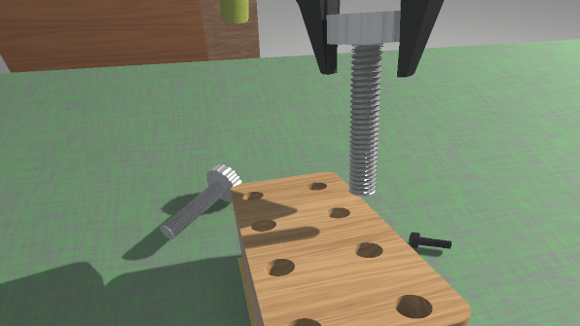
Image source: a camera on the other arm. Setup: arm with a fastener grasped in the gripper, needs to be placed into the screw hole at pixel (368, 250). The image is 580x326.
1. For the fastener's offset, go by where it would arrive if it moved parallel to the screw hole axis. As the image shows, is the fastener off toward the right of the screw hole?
No

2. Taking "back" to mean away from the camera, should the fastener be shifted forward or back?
forward
